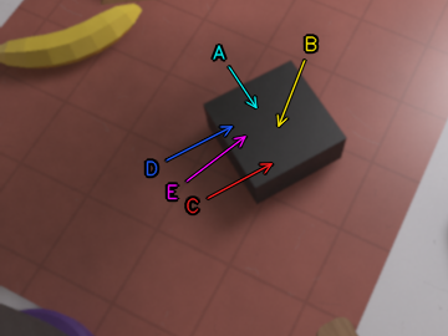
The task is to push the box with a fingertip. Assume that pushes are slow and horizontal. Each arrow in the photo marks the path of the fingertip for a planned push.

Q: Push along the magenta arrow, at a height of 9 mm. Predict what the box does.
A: It slides, and turns clockwise by about 10° (seen from above).
